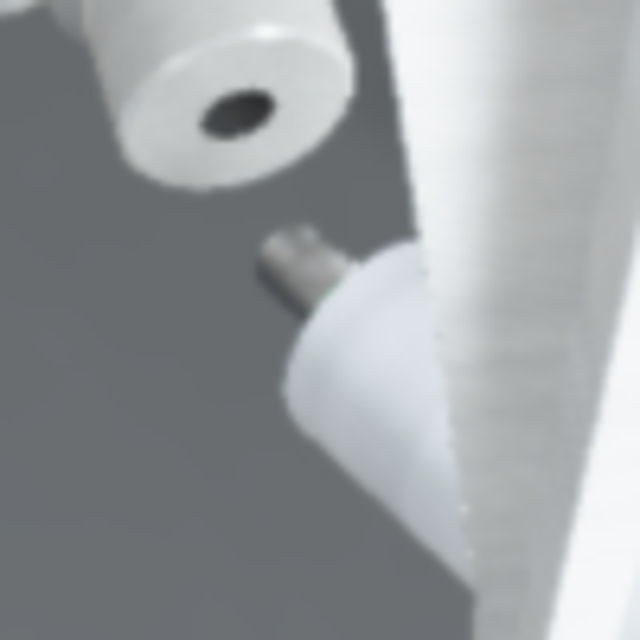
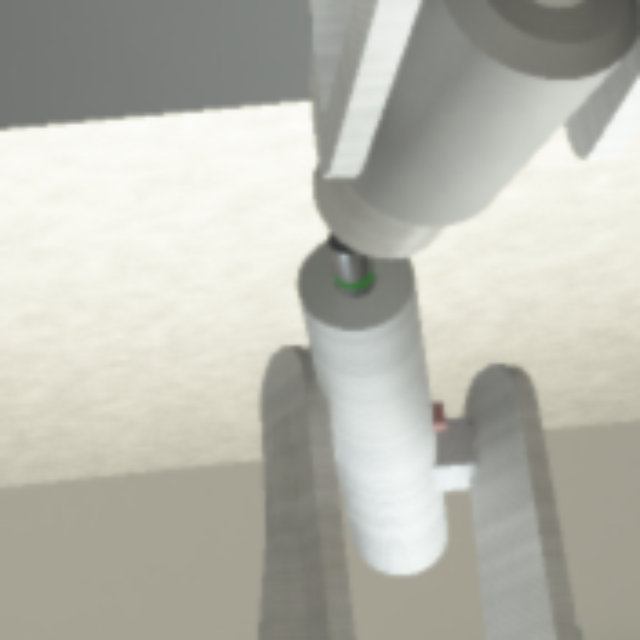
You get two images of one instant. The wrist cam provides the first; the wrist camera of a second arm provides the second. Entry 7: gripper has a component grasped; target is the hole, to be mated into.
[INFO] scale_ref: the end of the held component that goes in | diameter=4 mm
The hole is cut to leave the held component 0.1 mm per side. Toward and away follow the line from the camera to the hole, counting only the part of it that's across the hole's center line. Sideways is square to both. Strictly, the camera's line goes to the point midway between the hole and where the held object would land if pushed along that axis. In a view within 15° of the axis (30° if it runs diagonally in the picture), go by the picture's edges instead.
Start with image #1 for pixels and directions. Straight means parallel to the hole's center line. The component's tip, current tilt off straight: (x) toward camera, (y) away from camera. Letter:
y
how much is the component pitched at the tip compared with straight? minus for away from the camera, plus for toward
-6.2°
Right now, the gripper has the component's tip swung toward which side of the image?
Left
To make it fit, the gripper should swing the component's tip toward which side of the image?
Right
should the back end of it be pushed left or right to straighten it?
left
